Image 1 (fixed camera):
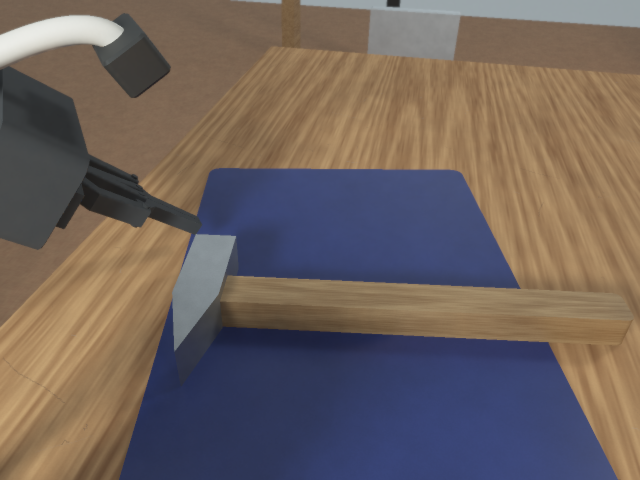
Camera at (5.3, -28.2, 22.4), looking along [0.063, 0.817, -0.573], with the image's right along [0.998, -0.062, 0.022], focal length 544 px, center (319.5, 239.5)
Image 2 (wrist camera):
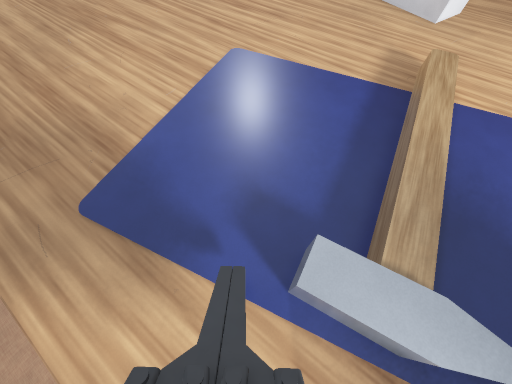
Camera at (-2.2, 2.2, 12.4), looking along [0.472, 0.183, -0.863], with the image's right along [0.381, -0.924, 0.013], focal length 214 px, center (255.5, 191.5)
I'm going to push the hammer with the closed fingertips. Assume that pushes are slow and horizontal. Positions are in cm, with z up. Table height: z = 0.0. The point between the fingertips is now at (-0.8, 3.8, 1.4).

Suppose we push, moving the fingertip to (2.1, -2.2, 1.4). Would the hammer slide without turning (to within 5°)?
Yes
